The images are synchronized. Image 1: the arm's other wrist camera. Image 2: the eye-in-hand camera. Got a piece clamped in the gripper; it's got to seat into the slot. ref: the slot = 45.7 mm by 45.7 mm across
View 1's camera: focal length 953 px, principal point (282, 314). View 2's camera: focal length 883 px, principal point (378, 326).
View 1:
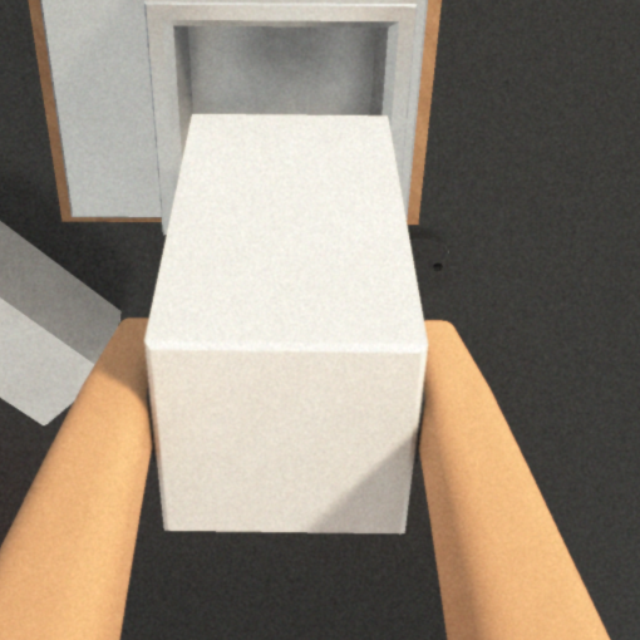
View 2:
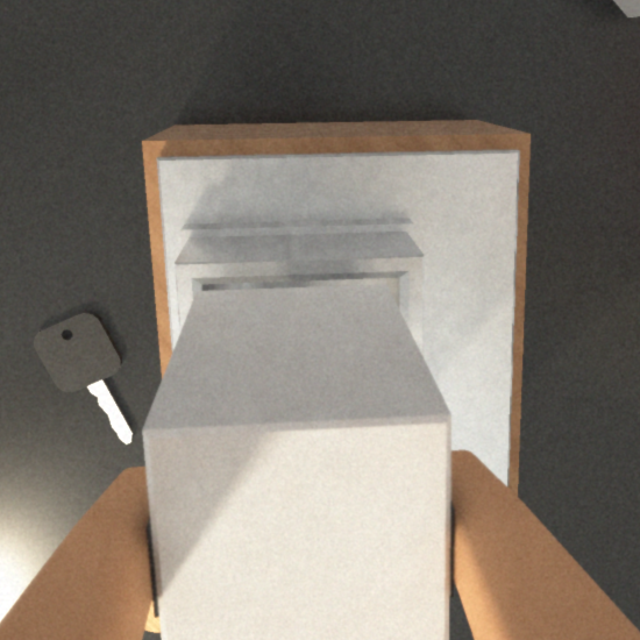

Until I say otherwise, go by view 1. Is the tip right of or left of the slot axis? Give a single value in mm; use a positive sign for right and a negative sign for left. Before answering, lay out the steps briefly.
Tip at (289, 198), slot at (280, 129)
Gap along the axis ≈ 18.8 mm
Pushed straight in, it lands at (289, 157)
Its miss has a component of 9.5 px right
Scale that way ≈ 4.4 px/mm
Offset = 9.5 / 4.4 = 2.2 mm
So: 2.2

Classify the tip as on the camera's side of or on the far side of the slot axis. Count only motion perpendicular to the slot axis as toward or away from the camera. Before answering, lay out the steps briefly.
View 1: tip at (289, 198), slot at (280, 129)
View 2: tip at (296, 375), slot at (305, 377)
Let g be the gap along the axis, d the offset away from view 1's camera, and s the offset to the right in view 1
s ≈ 2.2 mm
In view 1 it looks 14.4 mm out along the axis: 0.43 g + 0.9 d - 0.01 s = 14.4
In view 2 it looks -0.4 mm out along the axis: 0.33 g - 0.94 d - 0.03 s = -0.4
Solving: g = 18.9 mm, d = 7.0 mm
So: Far side

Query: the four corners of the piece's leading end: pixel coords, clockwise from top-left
(196, 116), (382, 117), (371, 272), (205, 270)

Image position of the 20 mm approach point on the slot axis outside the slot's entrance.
(279, 171)

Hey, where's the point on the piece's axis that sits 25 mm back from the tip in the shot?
(288, 263)

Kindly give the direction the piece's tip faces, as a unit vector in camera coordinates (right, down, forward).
[0.01, -0.60, 0.80]

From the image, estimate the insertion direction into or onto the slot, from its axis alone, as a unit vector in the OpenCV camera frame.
[0.01, -0.59, 0.80]

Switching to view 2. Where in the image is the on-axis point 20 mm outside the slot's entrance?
(307, 407)

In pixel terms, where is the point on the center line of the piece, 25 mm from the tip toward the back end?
(298, 419)

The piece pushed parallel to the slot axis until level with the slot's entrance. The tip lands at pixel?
(295, 349)
